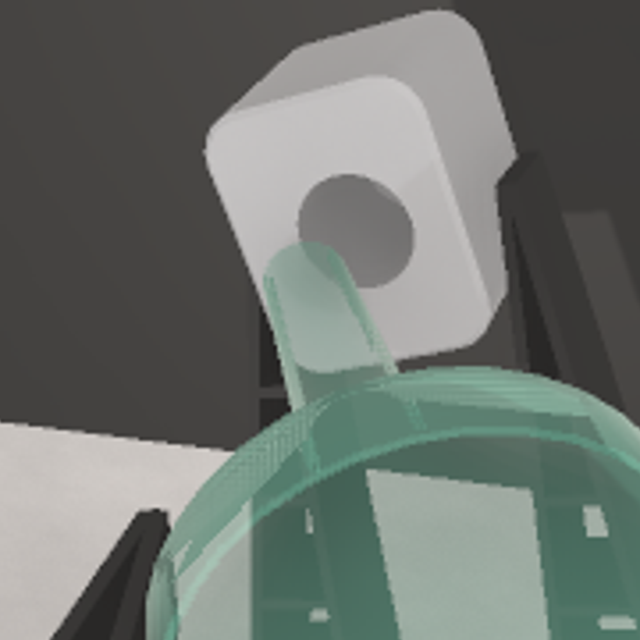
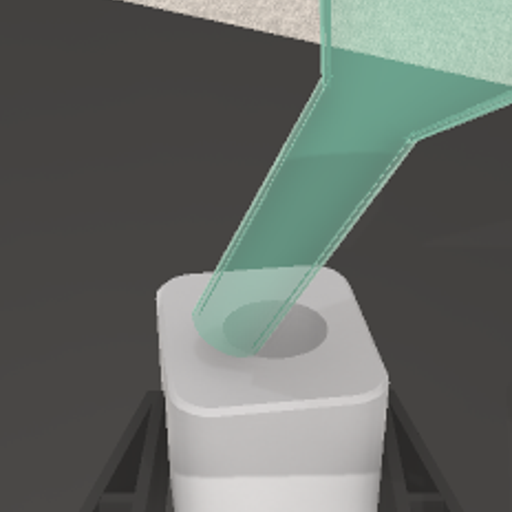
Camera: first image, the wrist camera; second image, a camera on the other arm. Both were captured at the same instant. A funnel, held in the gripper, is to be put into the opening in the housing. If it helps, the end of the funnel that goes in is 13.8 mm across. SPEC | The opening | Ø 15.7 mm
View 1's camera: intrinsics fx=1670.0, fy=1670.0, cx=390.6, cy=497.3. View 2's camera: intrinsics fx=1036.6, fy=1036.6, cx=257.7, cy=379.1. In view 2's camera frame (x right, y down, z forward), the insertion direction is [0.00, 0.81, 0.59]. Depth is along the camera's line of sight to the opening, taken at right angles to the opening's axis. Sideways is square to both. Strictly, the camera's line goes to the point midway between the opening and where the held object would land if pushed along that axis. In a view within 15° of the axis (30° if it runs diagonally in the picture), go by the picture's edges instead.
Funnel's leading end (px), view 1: (305, 280)
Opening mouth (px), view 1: (355, 232)
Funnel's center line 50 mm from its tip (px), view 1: (382, 491)
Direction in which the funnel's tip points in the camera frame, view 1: [-0.20, -0.55, 0.81]
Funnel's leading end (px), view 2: (227, 328)
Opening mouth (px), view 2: (275, 328)
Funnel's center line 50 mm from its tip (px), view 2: (420, 29)
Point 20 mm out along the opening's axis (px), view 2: (276, 206)
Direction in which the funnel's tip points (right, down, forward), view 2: [-0.46, 0.65, 0.61]
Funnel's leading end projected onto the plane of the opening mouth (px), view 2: (227, 346)
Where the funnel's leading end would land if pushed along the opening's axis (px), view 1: (313, 270)

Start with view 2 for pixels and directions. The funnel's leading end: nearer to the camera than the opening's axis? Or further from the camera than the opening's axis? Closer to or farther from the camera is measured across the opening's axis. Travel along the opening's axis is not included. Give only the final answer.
Nearer

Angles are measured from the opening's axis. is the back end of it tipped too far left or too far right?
right

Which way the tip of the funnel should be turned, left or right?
It should be turned to the right.

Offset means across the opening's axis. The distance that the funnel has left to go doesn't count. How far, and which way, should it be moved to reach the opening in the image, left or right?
7.0 mm right

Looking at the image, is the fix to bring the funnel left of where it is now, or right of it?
The fix is to bring it right.

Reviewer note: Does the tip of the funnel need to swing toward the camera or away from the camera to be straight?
The tip needs to swing 7° toward the camera.

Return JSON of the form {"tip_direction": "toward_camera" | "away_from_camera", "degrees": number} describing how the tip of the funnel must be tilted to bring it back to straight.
{"tip_direction": "toward_camera", "degrees": 7}
